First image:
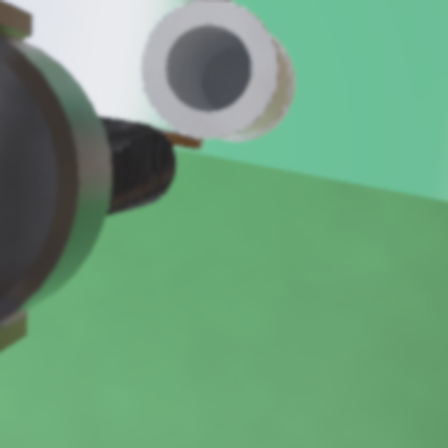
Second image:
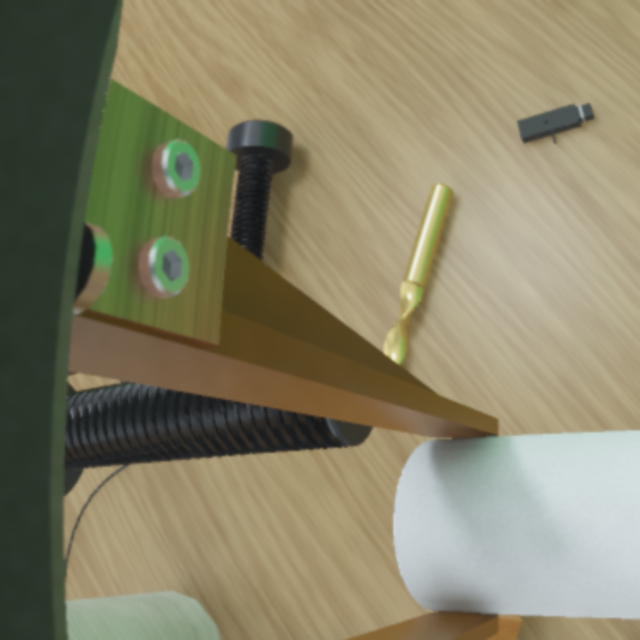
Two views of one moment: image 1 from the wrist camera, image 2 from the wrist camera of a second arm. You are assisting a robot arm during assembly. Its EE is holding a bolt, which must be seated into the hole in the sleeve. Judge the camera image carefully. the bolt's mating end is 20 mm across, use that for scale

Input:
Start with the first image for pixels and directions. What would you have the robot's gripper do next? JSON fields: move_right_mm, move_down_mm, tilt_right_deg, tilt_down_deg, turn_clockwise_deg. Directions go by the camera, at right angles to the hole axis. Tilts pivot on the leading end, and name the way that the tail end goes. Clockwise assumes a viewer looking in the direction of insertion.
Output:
{"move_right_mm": 15.2, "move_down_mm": -22.3, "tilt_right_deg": 1, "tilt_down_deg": 1, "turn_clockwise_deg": 0}
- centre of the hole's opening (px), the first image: (208, 68)
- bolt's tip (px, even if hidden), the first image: (136, 163)
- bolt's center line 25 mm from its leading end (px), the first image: (110, 165)
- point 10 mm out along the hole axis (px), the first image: (203, 65)
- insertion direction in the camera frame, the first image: [0.25, -0.01, 0.97]
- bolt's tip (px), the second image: (354, 396)
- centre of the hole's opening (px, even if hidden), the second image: (435, 525)
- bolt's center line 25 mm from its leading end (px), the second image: (253, 407)
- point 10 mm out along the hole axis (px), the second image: (391, 525)
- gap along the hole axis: 12 mm
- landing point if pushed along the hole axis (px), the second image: (408, 391)
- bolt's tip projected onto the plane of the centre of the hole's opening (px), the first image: (145, 162)
